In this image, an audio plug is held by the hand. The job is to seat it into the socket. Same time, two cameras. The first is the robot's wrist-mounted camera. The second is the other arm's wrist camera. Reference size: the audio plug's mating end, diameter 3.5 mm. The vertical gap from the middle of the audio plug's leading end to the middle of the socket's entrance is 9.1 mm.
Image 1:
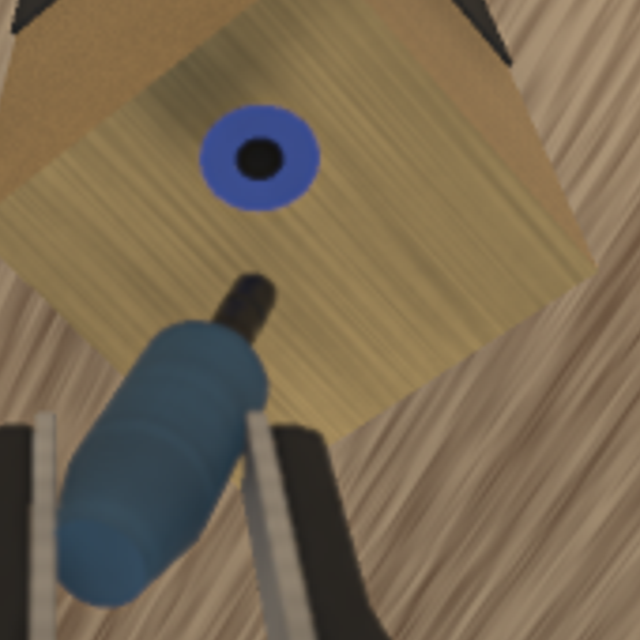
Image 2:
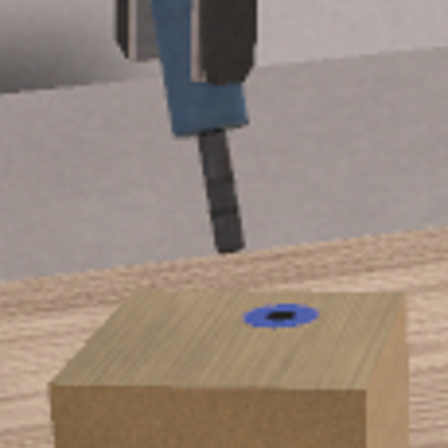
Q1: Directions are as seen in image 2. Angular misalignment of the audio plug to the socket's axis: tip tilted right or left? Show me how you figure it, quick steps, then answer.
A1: Tip at [231, 253]
20 mm back along its center line: [202, 77]
If it were straight, that would be at [220, 76]
The difference has a component of 19.5 px left
At about 8.87 px/mm, that's 19.5 / 8.87 = 2.2 mm
Its tail end leans asin(2.2 / 20) = 6° that way, so its tip points right
=> Right
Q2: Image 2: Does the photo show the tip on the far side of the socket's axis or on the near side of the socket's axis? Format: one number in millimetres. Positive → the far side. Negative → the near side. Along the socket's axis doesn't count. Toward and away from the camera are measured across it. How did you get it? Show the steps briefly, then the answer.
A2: Image 2: tip at [231, 253], socket at [280, 316]
Image 1: tip at [256, 290], socket at [259, 158]
Let g be the gap along the axis, d the offset away from image 2's camera, and s the offset to the right in image 2
s ≈ -5.4 mm
In image 2 it looks 7.6 mm out along the axis: 0.95 g + 0.3 d = 7.6
In image 1 it looks 9.7 mm out along the axis: 0.45 g - 0.61 d - 0.66 s = 9.7
Solving: g = 9.1 mm, d = -3.4 mm
=> -3.4
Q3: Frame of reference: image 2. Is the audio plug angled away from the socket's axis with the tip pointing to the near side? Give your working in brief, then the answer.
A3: If it were straight, the audio plug would be seen about 75° from end-on
It's seen about 91° from end-on
Its tail end leans 91 - 75 = 16° to the far side, so its tip points to the near side
=> Yes
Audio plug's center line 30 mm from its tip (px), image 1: [127, 509]
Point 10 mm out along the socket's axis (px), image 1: [265, 220]
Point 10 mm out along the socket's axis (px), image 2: [276, 234]
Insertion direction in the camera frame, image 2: [0.07, 0.89, 0.44]
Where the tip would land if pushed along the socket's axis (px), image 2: [235, 327]
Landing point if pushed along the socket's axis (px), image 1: [251, 231]
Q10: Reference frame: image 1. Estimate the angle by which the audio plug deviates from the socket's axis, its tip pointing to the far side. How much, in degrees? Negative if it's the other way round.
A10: 6
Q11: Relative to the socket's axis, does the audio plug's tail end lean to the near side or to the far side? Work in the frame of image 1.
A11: Near side
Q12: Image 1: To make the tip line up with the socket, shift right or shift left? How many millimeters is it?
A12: Right, 1.1 mm
